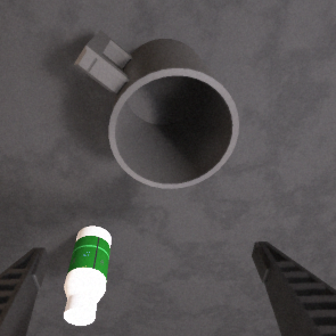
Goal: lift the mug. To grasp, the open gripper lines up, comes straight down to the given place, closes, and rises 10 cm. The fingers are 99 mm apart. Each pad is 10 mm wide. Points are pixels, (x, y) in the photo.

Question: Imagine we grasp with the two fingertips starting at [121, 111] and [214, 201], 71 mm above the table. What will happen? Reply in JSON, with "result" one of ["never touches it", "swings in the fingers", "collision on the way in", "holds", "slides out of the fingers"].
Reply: {"result": "collision on the way in"}
